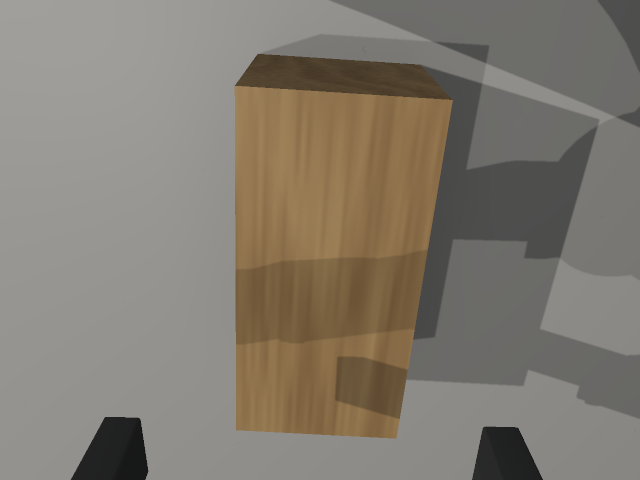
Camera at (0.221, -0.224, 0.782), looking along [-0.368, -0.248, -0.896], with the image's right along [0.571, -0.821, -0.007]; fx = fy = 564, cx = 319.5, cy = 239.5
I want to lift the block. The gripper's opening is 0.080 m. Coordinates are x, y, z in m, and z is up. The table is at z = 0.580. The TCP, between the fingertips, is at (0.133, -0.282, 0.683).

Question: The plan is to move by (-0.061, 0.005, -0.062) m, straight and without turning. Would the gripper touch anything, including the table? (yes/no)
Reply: yes

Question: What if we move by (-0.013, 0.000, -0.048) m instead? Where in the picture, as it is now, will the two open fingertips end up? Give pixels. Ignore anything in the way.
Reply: (168, 356) and (414, 362)

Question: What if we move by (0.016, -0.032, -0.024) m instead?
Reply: (295, 393) and (578, 400)

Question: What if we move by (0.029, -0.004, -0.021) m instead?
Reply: (233, 321) and (544, 329)

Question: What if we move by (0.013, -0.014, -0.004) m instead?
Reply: (224, 425) and (552, 433)
